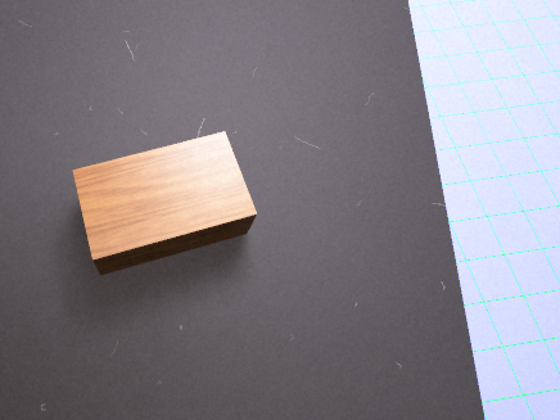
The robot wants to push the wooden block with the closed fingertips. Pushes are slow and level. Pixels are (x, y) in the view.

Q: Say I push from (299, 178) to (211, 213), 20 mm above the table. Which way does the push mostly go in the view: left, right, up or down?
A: left

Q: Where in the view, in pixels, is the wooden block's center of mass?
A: (162, 203)

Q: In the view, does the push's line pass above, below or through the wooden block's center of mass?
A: Below it

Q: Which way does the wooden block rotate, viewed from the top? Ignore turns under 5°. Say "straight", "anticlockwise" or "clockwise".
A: clockwise
